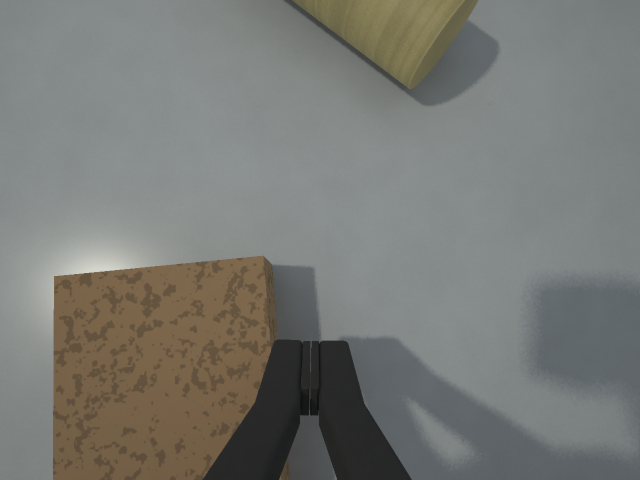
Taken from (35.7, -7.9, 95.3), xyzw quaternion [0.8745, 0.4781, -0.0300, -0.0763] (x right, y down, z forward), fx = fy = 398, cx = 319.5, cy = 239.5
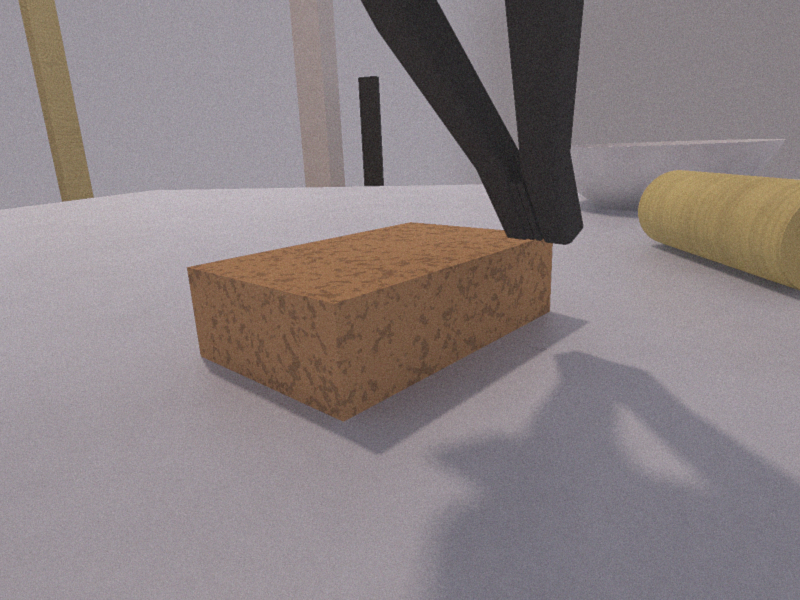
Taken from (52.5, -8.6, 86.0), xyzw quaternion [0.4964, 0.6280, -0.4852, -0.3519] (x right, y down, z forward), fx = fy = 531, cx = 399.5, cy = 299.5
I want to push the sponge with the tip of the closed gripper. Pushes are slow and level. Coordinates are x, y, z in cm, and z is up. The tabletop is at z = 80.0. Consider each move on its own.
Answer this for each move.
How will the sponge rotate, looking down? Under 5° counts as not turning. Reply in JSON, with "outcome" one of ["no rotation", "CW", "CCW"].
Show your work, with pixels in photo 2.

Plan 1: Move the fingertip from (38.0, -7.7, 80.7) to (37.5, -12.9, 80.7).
Center of mass: (387, 291)
Path: (578, 338) to (400, 322)
Looking along the push, its line passes 0.8 cm left of the center of mass.
Pushing on the left turns it clockwise.
Answer: {"outcome": "CW"}

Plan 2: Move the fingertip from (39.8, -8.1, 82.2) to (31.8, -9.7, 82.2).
Center of mass: (387, 291)
Path: (564, 302) to (515, 241)
Looking along the push, its line passes 4.7 cm right of the center of mass.
Pushing on the right turns it counterclockwise.
Answer: {"outcome": "CCW"}
